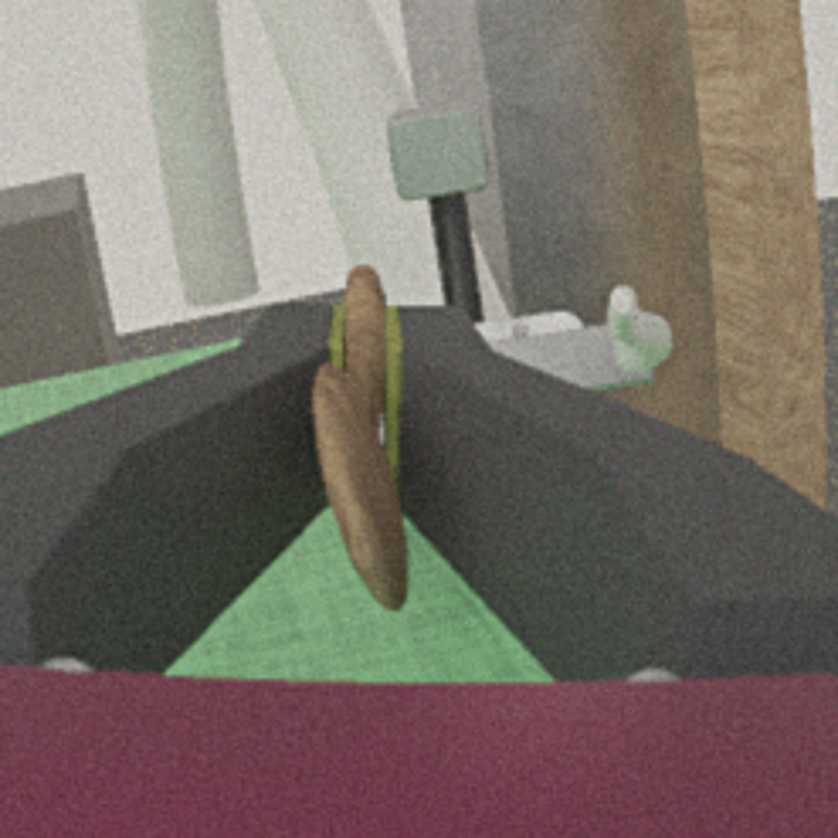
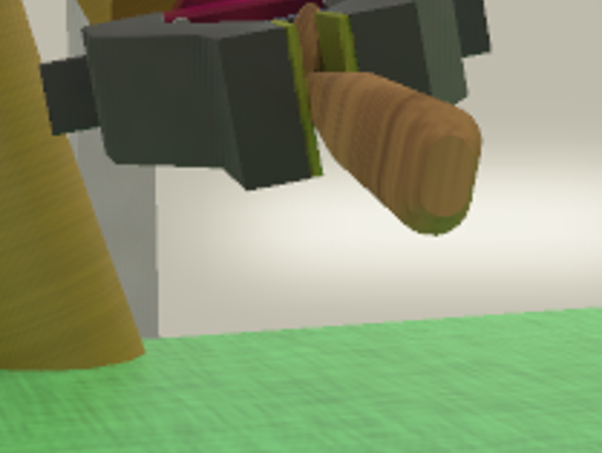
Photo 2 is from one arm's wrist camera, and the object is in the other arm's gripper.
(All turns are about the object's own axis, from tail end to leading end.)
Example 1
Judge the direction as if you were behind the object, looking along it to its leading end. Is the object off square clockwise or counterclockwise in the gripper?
counterclockwise
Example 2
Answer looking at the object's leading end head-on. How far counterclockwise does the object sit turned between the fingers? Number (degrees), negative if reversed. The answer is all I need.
-21
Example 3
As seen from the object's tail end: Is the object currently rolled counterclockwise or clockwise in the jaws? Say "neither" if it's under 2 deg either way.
counterclockwise
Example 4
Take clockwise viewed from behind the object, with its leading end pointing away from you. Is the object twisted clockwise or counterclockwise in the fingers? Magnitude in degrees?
counterclockwise, 21 deg
